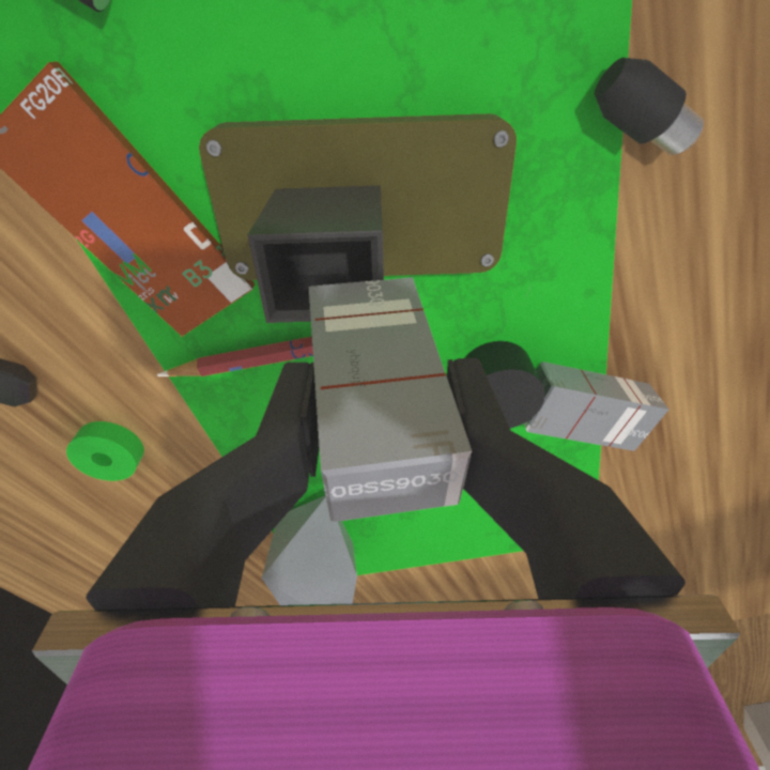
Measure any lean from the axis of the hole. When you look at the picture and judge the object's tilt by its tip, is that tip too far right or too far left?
The tip is too far left.
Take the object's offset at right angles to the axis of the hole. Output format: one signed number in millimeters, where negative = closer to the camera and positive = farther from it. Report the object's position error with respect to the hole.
5.4
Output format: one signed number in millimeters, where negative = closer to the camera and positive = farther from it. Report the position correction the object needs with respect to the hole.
-5.4
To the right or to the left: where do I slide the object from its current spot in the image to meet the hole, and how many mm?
To the left, 12.9 mm
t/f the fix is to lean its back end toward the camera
true
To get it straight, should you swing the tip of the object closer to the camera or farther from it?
farther
